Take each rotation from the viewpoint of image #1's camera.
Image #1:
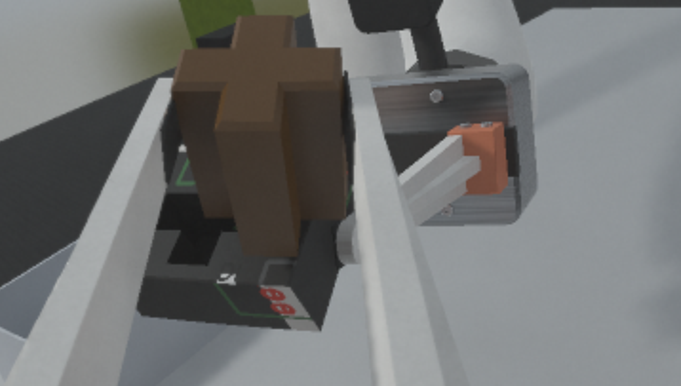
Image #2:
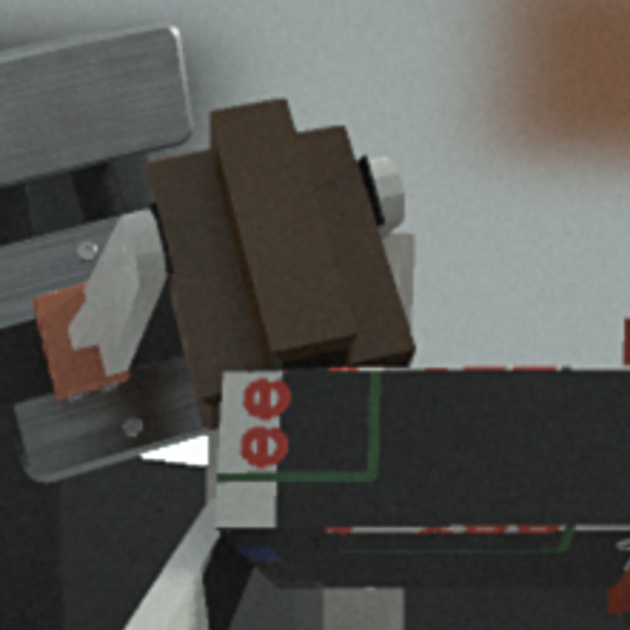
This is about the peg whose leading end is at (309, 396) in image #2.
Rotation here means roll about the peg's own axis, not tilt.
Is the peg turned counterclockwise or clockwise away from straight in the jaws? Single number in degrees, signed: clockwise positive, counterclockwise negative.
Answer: +4
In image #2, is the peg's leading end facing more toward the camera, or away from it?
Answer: toward
